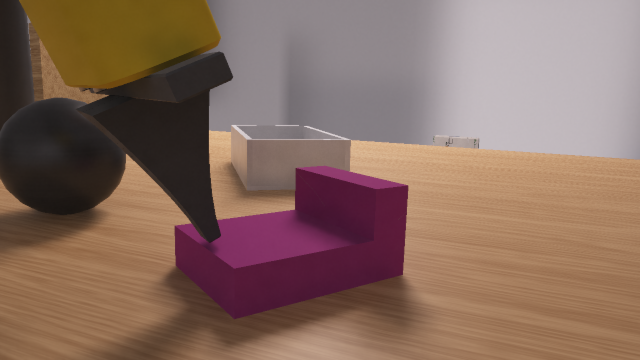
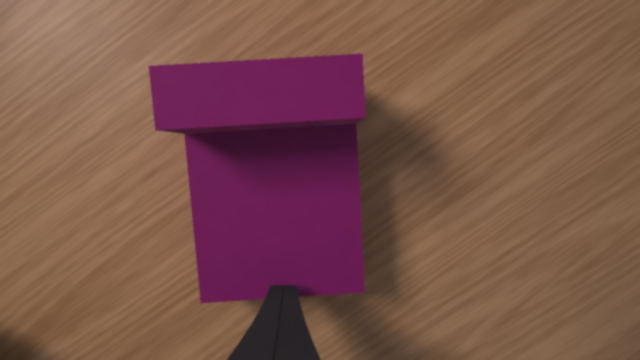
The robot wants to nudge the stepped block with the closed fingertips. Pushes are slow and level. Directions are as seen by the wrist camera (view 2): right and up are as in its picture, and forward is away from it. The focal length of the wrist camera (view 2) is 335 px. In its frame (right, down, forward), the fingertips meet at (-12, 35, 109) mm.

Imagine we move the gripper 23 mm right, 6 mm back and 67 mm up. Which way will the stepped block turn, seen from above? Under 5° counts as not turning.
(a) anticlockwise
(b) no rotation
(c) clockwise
a
